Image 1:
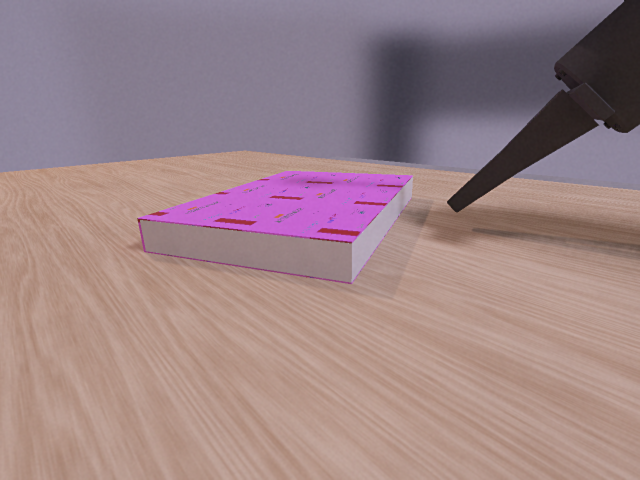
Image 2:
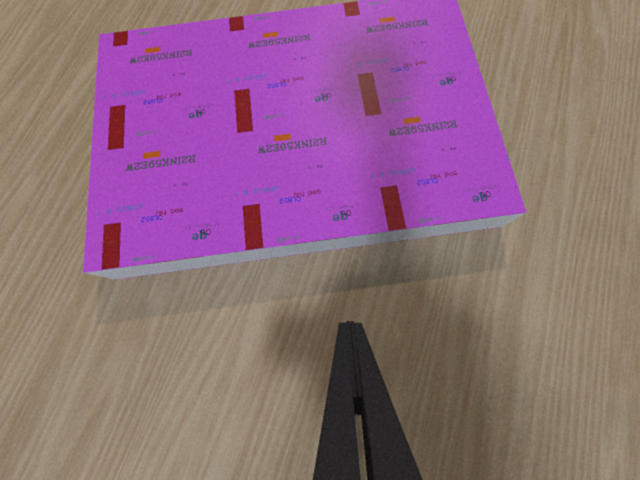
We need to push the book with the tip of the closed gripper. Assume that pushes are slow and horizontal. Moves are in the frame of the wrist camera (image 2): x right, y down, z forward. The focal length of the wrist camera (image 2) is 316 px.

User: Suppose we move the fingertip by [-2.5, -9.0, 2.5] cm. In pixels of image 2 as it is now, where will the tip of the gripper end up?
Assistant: [301, 154]

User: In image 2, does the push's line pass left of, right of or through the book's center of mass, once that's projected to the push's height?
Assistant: Through it

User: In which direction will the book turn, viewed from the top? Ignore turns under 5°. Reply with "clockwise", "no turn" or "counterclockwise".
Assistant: no turn
